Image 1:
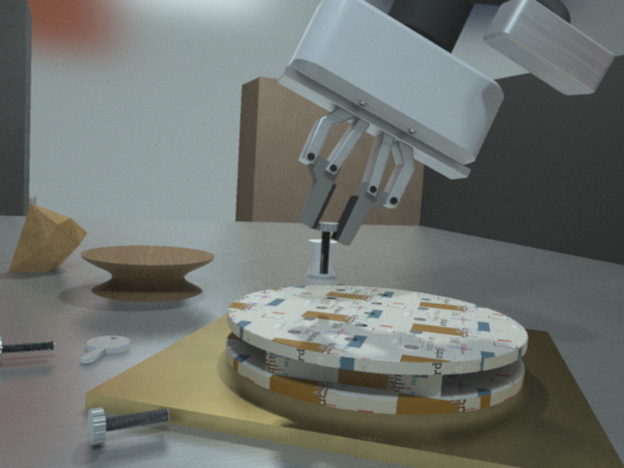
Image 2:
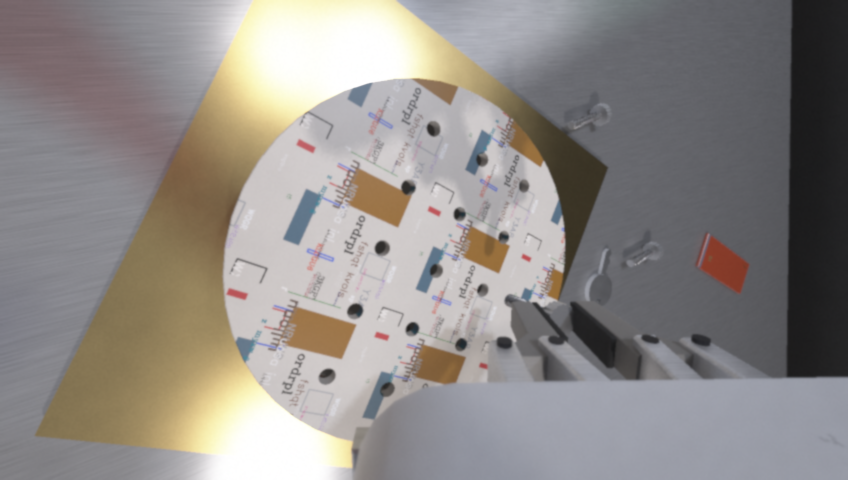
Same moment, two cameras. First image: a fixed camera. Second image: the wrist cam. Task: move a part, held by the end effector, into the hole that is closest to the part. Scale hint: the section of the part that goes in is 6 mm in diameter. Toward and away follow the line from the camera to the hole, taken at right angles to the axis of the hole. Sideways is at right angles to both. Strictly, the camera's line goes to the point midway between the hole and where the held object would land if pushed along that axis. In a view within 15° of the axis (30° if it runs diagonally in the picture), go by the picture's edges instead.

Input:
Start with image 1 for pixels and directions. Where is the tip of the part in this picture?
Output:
(323, 273)
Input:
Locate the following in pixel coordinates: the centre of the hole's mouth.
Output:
(321, 307)
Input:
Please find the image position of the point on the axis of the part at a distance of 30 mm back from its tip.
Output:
(326, 225)
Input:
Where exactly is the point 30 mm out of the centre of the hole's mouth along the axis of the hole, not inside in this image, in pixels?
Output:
(324, 259)
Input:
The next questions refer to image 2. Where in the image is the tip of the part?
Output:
(508, 299)
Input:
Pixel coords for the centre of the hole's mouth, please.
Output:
(482, 290)
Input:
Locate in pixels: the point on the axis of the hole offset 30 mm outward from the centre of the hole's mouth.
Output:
(521, 306)
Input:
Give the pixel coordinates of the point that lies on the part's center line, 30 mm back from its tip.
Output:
(558, 321)
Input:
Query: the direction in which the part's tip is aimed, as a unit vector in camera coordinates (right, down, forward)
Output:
[-0.42, -0.09, 0.90]
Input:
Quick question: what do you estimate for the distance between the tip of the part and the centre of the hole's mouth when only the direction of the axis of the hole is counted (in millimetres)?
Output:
21.2 mm
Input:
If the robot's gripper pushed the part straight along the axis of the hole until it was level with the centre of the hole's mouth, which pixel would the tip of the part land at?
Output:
(482, 289)
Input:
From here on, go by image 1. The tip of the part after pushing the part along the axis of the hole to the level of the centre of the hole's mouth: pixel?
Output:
(321, 308)
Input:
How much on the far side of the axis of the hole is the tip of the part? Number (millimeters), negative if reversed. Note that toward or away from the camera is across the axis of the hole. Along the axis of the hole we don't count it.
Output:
-0.6
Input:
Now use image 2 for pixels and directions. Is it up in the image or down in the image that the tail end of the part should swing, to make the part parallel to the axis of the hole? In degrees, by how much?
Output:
up, 0.2°
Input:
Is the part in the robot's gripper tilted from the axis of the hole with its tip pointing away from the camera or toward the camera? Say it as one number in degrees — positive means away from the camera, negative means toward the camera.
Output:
-0.3
